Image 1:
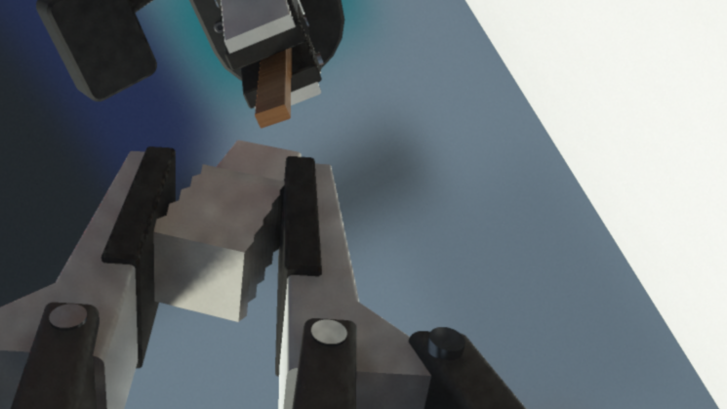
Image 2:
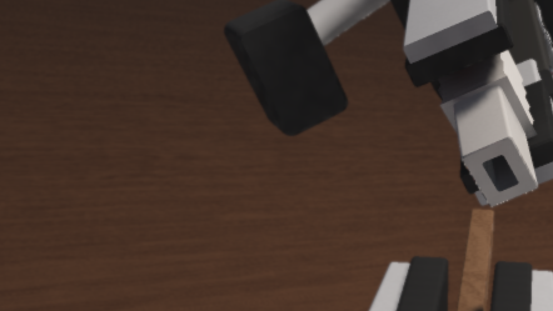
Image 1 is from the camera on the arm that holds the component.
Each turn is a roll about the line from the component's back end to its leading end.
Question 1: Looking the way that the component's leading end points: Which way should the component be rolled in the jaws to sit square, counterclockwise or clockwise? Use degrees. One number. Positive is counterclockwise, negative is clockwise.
1
